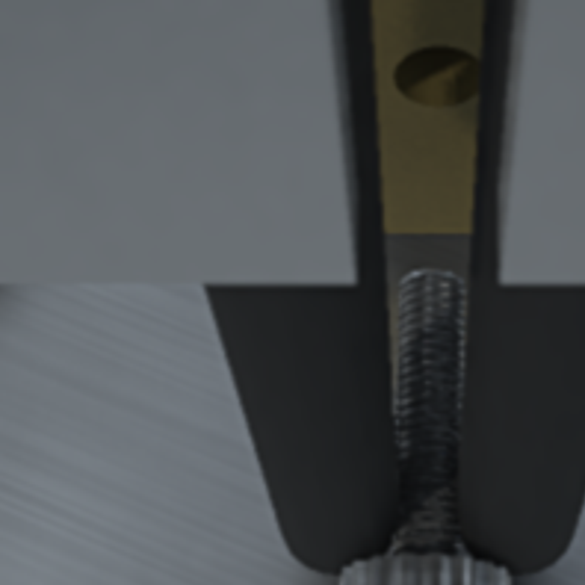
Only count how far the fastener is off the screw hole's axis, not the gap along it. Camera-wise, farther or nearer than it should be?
Farther
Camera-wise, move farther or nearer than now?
Nearer
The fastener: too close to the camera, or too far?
Too far
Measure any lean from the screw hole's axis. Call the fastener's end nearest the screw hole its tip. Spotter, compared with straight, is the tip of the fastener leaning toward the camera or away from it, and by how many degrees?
Toward the camera, 3°
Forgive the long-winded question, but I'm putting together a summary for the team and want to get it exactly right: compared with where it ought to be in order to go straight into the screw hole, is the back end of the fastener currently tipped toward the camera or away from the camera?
Away
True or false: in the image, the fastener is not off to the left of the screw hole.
False
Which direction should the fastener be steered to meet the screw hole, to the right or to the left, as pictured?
It should be steered to the right.
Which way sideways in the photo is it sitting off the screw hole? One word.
left
